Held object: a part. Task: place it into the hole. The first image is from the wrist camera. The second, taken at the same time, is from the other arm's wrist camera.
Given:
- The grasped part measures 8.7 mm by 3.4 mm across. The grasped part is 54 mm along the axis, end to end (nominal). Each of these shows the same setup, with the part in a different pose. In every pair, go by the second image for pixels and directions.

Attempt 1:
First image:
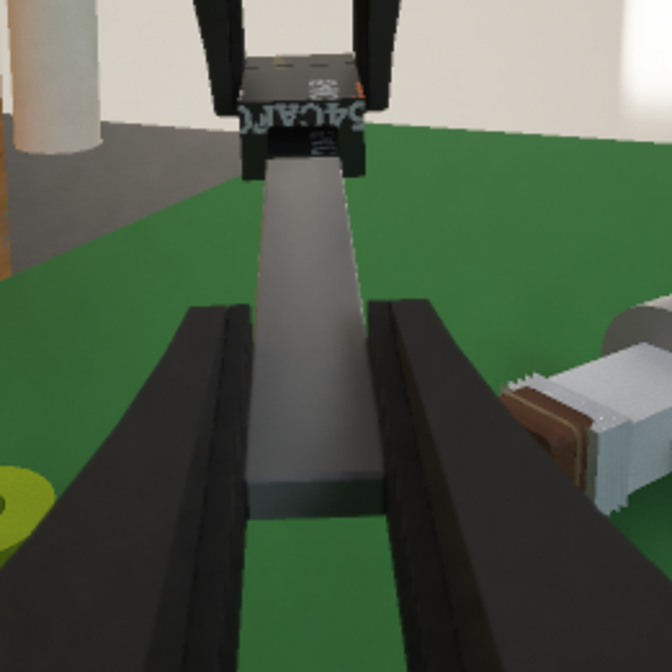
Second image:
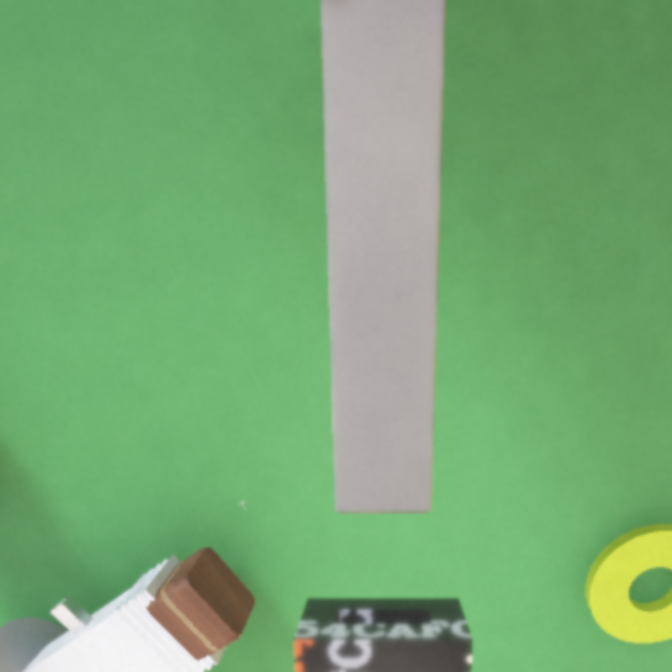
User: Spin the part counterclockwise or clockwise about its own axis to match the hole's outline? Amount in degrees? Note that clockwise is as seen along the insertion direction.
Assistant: 0°
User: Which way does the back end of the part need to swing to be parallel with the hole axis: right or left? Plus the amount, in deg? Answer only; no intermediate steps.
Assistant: 0°
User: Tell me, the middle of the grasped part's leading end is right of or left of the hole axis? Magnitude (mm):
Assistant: 0 mm
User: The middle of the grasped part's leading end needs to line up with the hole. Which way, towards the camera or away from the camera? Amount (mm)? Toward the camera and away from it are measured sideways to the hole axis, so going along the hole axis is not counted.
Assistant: 0 mm
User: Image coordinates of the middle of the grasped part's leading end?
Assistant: (383, 510)

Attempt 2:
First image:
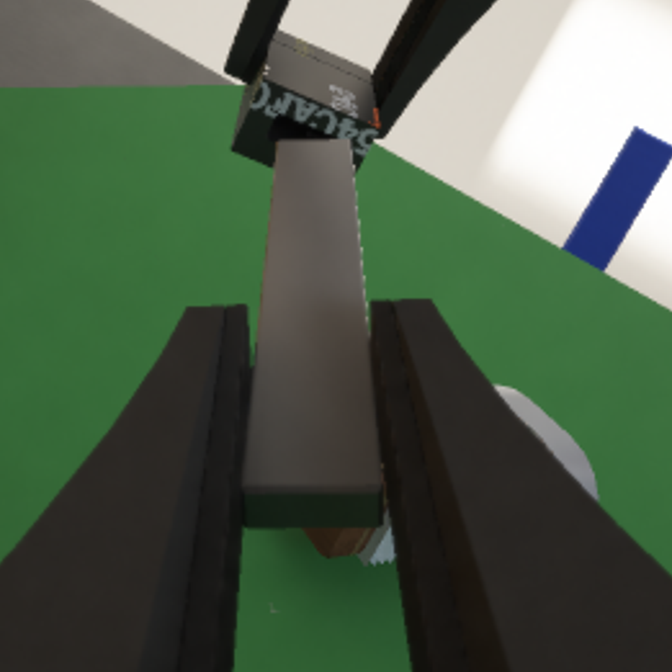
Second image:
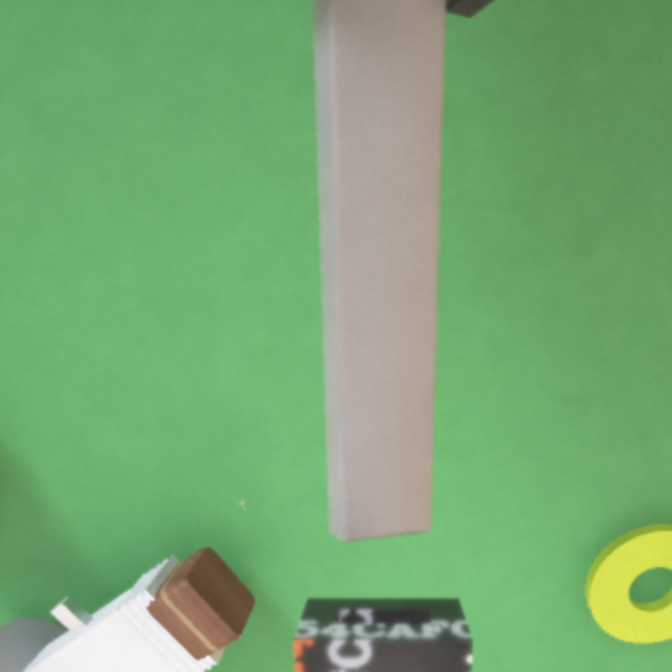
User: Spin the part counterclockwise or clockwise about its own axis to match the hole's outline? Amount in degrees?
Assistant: Clockwise, 26°
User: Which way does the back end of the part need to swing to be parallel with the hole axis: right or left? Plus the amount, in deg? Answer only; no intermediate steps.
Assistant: 0°
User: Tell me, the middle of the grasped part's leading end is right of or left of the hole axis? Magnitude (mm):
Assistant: 0 mm
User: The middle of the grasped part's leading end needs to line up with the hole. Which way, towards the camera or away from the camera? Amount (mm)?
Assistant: Away, 3 mm
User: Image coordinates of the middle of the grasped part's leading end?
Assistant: (380, 533)

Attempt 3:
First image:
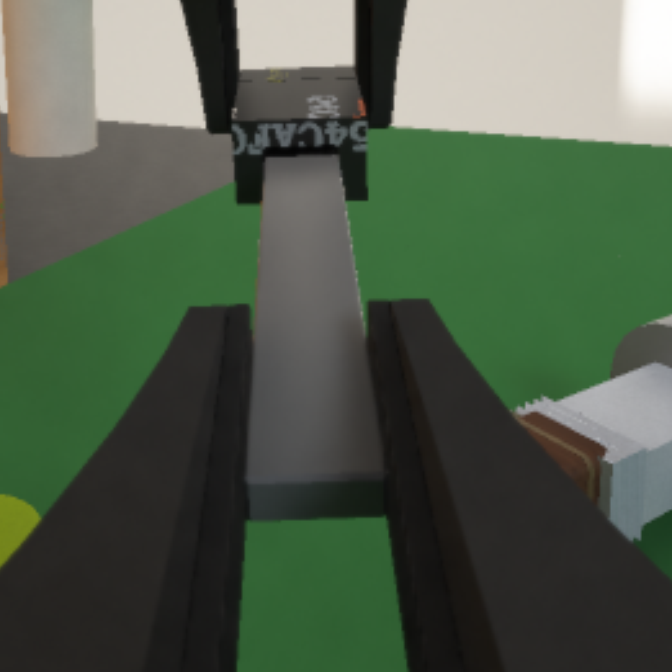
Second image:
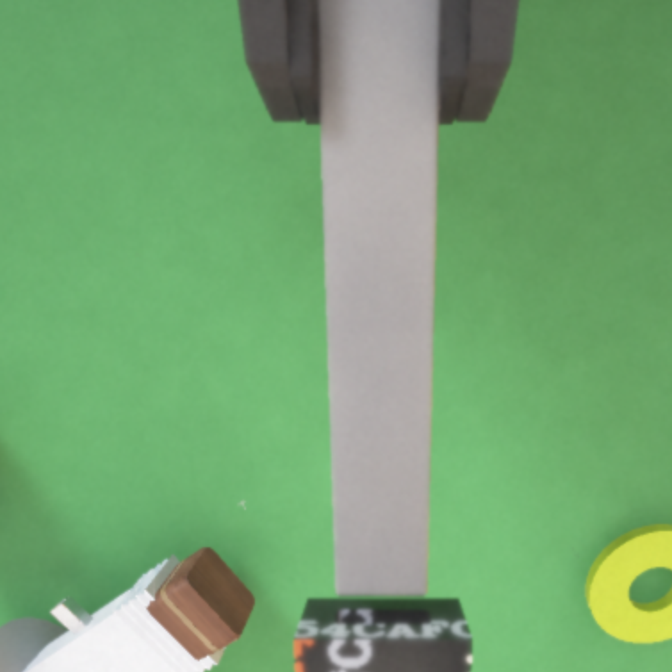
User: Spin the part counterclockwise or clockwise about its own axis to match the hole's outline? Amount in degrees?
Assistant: 0°
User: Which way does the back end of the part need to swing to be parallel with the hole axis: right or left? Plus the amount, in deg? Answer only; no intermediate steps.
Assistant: 0°
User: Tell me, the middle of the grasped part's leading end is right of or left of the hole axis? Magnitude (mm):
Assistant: 0 mm
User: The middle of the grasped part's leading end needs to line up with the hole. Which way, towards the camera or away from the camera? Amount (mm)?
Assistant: 0 mm
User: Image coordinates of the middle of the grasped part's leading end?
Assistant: (381, 591)

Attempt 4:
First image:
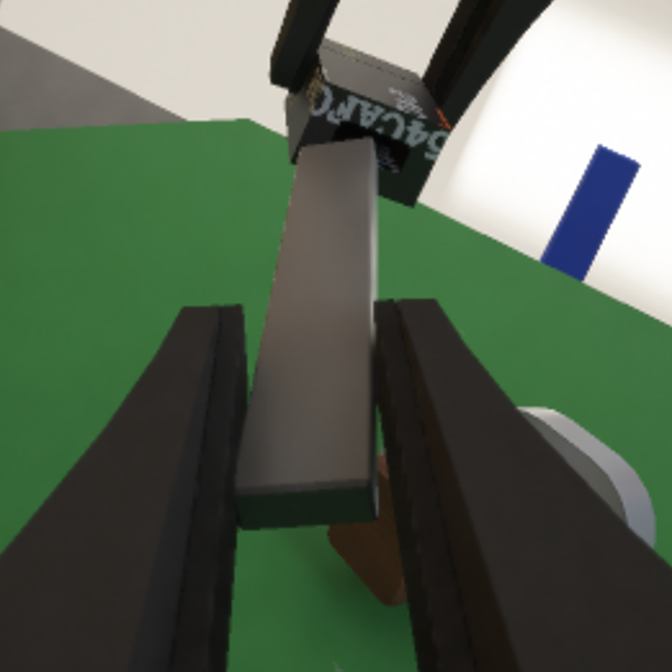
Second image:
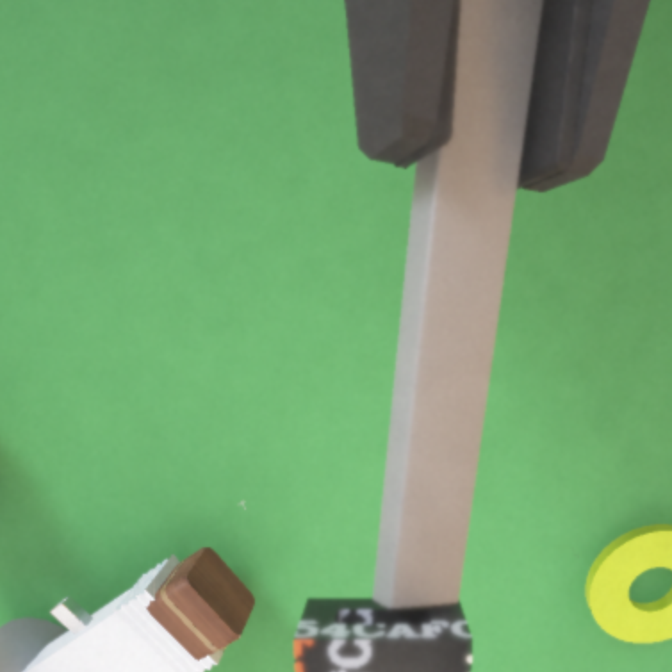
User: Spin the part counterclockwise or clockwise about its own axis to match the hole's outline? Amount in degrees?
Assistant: Clockwise, 33°
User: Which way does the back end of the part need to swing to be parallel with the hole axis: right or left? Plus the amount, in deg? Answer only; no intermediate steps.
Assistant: Left, 6°
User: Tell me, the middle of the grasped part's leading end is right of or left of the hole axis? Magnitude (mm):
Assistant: Right, 3 mm
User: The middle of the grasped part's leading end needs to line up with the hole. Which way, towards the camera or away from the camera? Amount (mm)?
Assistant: Towards, 2 mm
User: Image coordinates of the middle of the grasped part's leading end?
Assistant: (415, 603)

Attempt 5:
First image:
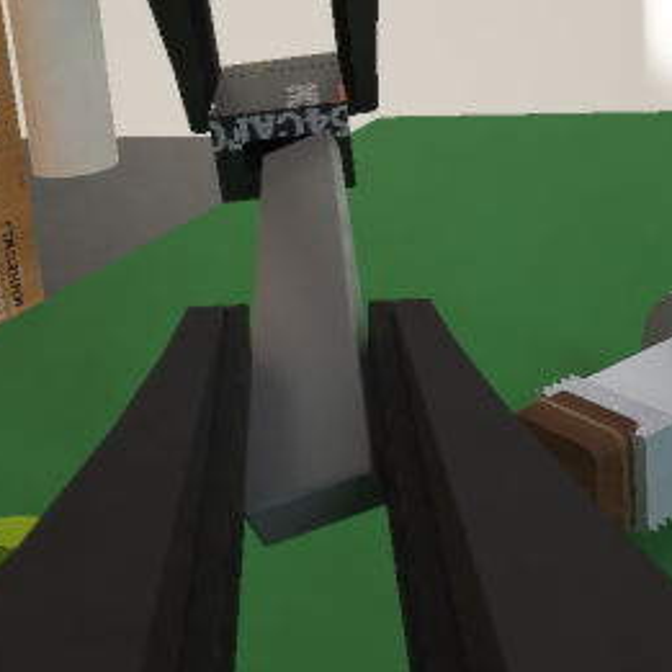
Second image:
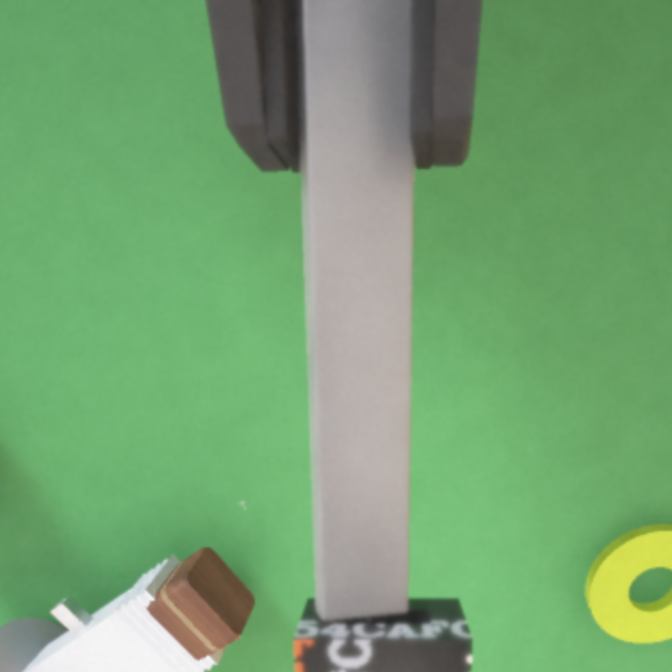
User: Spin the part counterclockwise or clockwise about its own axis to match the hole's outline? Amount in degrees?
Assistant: Clockwise, 18°
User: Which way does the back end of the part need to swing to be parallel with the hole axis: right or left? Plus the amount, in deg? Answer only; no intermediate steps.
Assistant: 0°
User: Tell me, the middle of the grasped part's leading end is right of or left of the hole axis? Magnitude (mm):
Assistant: Left, 2 mm
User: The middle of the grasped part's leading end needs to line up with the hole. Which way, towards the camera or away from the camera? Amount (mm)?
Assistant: 0 mm
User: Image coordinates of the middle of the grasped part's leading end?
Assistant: (362, 613)

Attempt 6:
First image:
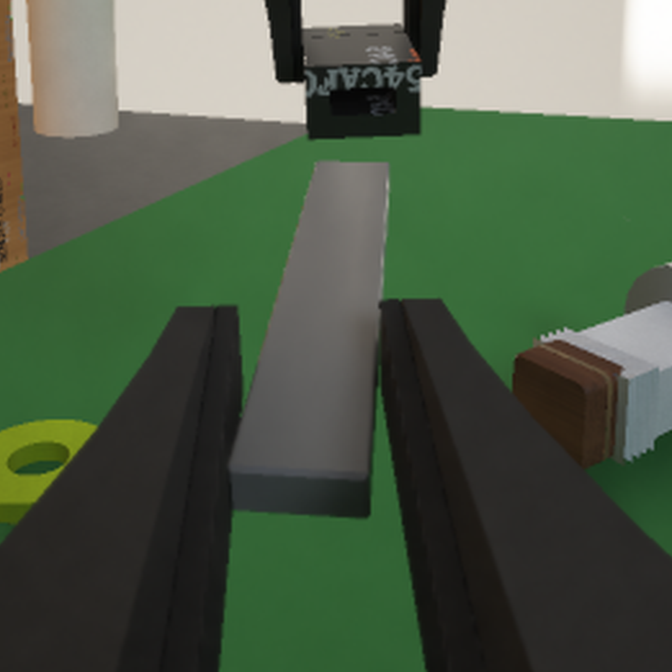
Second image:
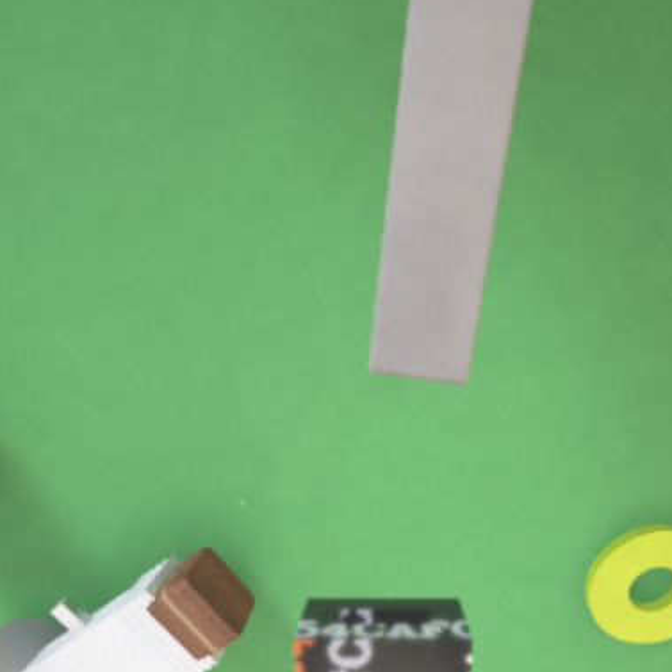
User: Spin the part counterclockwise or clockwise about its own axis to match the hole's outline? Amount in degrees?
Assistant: Counterclockwise, 1°
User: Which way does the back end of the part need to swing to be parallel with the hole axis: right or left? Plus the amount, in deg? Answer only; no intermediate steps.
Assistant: Left, 7°
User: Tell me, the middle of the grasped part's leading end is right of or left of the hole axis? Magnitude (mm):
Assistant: Right, 3 mm
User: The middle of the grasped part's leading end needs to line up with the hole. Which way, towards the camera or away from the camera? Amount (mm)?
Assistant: Towards, 2 mm
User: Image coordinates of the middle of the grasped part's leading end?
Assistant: (417, 378)
